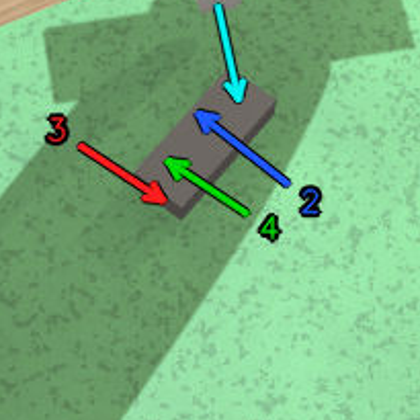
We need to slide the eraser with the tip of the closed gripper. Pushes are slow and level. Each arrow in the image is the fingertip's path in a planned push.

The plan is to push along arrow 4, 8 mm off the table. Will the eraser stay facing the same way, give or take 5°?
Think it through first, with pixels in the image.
The push goes from (246, 213) to (168, 161).
In the image, it goes mostly left.
The center of mass is at (205, 142).
The push's line passes below the center of mass.
Pushing left, below the center of mass, turns it clockwise.
Answer: No.
